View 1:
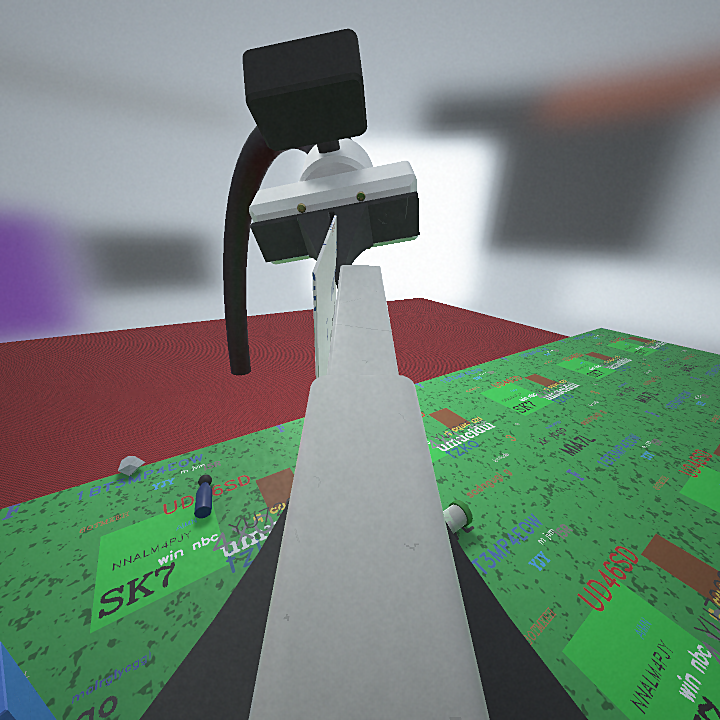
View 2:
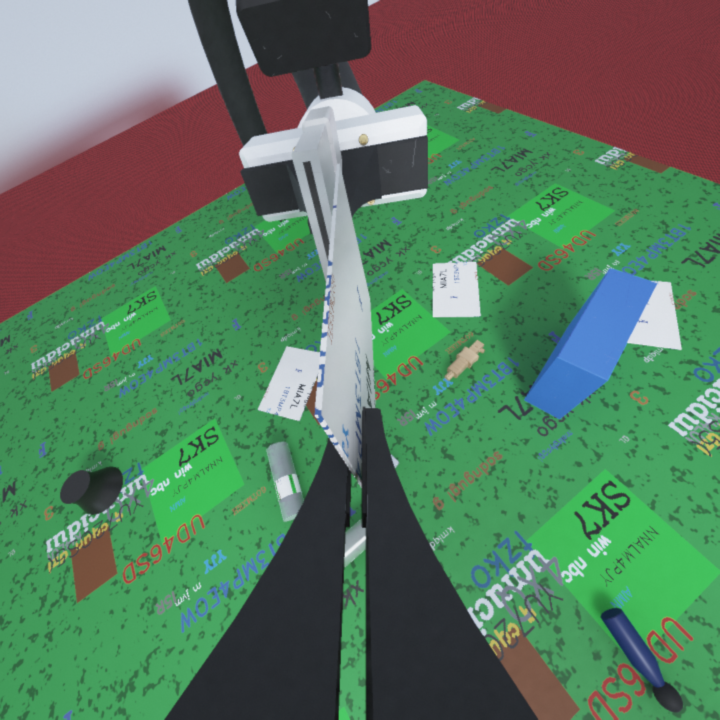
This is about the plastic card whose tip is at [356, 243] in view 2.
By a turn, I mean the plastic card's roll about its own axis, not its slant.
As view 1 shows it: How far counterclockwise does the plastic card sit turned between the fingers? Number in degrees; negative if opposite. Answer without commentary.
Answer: -12.6
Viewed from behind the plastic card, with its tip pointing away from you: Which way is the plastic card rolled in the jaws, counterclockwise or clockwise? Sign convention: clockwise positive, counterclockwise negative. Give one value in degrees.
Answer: -12.6
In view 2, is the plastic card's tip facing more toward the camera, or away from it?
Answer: away
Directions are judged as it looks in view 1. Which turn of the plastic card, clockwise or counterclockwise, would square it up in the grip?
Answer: counterclockwise
